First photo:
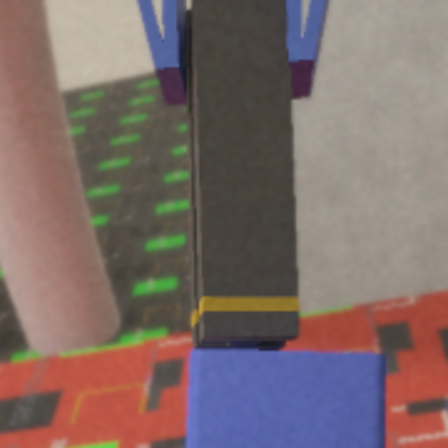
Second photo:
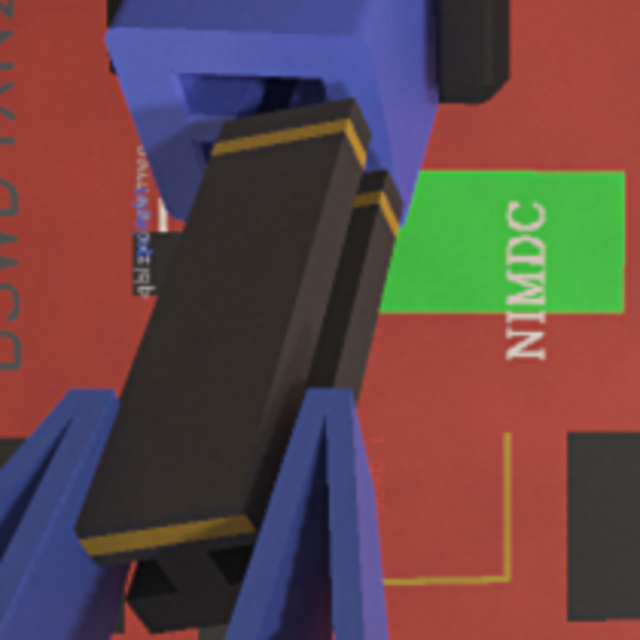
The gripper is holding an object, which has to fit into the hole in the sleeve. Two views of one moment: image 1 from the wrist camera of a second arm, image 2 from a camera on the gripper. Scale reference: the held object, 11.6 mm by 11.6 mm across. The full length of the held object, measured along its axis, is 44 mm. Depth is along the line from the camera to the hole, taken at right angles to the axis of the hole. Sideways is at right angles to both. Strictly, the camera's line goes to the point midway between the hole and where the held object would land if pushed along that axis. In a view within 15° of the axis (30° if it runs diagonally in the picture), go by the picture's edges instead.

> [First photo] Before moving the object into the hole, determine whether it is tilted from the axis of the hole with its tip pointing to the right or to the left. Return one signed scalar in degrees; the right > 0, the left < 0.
4
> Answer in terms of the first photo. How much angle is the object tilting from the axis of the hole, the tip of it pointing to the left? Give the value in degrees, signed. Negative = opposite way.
-4
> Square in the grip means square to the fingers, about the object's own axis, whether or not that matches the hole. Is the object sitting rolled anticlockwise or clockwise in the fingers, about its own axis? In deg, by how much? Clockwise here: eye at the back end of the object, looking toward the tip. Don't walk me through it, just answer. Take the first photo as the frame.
anticlockwise, 12 deg
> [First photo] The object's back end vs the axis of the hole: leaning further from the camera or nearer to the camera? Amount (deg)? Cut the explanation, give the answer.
nearer, 4 deg
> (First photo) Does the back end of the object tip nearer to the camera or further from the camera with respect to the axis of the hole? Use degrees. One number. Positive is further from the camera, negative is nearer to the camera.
-4
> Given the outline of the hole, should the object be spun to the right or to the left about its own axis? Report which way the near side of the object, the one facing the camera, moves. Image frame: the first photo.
left
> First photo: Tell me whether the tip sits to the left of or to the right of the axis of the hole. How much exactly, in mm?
left, 5.5 mm
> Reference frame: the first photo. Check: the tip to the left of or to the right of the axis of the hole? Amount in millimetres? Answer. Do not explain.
left, 5.5 mm
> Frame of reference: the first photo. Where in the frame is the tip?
(244, 343)
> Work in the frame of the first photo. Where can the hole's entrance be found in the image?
(287, 370)
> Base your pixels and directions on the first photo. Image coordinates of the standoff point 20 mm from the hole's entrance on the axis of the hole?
(291, 216)
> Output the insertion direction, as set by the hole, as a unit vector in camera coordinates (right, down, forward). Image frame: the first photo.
[-0.03, 0.99, -0.13]
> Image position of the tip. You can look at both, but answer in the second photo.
(316, 163)
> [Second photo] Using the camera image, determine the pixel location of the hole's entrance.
(262, 134)
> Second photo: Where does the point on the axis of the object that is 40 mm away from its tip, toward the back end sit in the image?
(206, 525)
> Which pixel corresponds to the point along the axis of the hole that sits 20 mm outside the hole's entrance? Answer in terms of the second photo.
(198, 301)
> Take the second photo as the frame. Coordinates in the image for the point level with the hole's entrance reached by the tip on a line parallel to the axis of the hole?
(324, 137)
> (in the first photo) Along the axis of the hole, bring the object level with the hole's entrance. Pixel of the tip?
(243, 370)
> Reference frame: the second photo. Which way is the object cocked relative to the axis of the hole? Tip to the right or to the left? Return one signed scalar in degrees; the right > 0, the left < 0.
-1
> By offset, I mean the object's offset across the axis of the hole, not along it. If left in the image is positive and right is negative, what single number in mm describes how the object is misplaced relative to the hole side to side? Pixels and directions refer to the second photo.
-5.0 mm
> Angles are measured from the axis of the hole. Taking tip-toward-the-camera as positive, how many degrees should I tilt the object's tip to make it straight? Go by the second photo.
5 degrees
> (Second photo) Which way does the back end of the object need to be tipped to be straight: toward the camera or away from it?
The back end needs to be tipped away from the camera.
